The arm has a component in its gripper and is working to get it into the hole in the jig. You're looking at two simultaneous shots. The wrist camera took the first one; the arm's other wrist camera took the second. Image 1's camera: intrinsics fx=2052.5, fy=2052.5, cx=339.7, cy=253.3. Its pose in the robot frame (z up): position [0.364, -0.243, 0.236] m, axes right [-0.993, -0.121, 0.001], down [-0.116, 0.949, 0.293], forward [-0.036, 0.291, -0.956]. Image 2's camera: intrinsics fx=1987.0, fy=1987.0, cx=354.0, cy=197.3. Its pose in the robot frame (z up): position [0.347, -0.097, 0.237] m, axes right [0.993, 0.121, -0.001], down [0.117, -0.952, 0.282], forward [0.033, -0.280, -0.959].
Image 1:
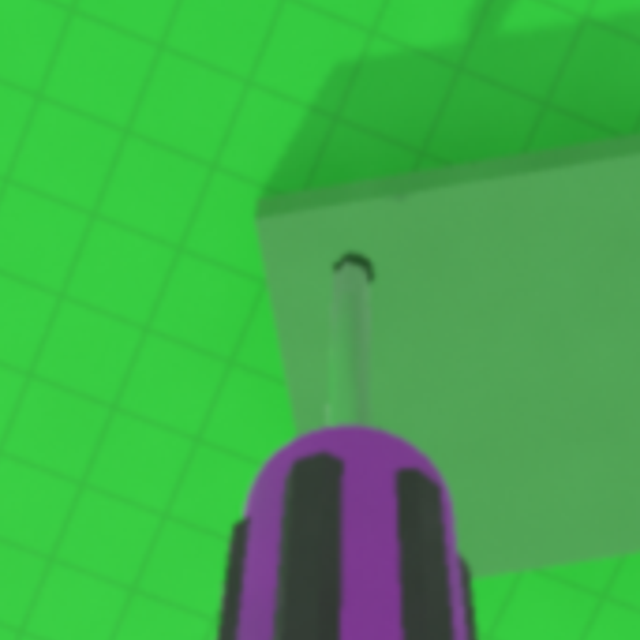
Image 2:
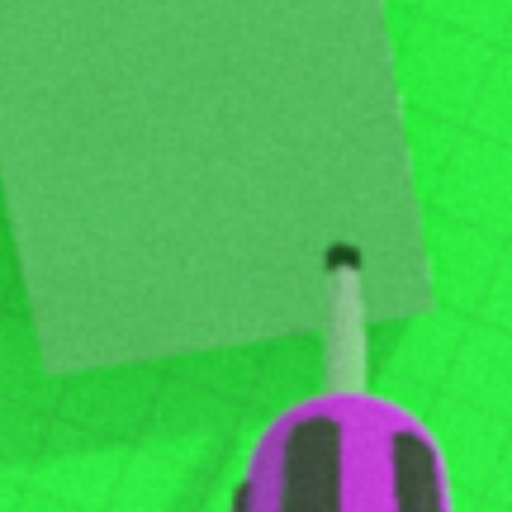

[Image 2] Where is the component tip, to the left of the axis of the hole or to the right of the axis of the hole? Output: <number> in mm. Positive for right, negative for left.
0.4
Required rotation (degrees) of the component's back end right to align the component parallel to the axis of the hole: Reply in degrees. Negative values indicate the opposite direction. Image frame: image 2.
0
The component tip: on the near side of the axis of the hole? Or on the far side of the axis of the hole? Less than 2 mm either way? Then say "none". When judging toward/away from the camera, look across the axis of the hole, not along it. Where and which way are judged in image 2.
none
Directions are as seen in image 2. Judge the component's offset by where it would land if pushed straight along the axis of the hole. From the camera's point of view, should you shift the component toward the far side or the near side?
The near side
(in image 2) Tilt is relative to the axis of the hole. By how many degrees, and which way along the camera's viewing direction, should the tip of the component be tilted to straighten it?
2° toward the camera
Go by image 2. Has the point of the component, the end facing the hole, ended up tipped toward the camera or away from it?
Away from it
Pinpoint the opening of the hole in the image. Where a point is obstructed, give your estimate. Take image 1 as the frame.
(354, 272)
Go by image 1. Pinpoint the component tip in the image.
(350, 278)
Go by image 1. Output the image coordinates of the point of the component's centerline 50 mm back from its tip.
(349, 462)
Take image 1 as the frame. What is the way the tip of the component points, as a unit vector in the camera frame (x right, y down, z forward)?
[0.01, -0.32, 0.95]
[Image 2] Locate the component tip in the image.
(344, 282)
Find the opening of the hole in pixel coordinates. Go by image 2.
(341, 261)
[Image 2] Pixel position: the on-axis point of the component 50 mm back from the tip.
(345, 438)
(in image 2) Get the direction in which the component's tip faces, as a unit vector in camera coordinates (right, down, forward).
[-0.01, -0.25, 0.97]
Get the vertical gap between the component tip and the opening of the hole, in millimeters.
5.1 mm
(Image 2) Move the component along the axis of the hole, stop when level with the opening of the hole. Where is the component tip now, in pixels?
(344, 268)
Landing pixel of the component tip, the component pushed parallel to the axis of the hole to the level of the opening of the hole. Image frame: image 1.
(350, 265)
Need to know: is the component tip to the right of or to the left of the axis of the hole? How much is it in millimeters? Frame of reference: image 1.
left, 0.4 mm
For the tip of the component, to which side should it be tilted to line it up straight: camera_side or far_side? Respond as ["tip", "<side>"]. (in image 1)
["tip", "far_side"]
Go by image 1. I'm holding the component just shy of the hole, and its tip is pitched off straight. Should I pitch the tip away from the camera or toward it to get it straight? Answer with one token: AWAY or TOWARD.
AWAY
